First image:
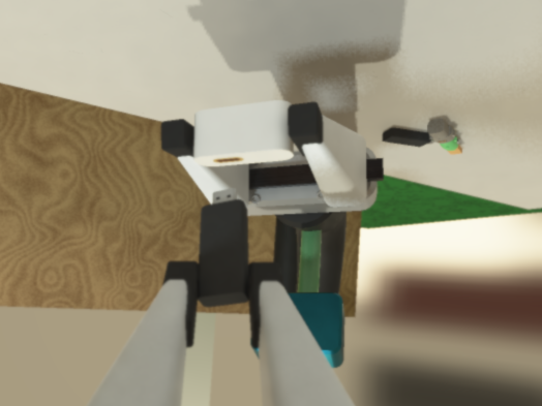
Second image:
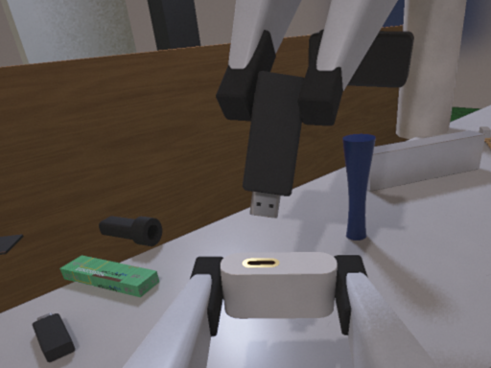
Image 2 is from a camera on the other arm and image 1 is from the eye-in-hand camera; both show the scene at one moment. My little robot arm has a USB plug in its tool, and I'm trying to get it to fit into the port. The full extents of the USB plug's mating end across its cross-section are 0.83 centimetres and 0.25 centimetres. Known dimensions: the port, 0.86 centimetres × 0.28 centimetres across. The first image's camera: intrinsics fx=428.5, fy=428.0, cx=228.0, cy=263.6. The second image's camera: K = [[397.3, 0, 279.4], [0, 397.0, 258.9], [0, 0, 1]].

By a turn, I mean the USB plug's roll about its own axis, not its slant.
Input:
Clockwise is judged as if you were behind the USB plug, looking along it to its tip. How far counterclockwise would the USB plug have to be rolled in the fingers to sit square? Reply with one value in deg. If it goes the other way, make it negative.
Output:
-18
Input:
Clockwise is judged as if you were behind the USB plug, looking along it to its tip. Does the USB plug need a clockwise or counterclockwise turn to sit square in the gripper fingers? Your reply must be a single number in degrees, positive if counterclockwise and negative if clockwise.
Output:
-18
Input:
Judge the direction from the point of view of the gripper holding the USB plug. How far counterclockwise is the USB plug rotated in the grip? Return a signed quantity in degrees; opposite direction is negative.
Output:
+18
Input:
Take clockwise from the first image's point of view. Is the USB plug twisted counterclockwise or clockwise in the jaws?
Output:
Counterclockwise
